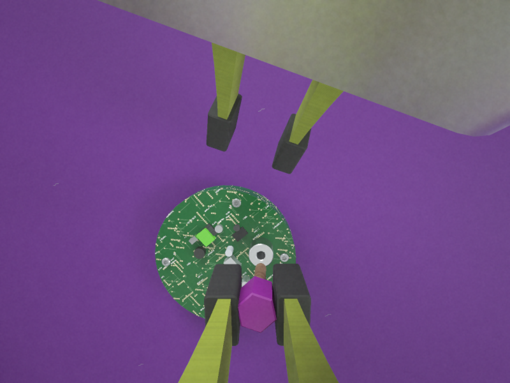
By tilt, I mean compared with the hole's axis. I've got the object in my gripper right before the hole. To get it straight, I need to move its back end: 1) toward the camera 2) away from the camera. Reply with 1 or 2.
2
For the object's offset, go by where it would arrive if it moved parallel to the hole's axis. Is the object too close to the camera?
Yes.
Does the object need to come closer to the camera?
No.
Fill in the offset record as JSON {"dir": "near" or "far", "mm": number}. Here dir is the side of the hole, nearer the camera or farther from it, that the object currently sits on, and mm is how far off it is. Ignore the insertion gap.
{"dir": "near", "mm": 8}
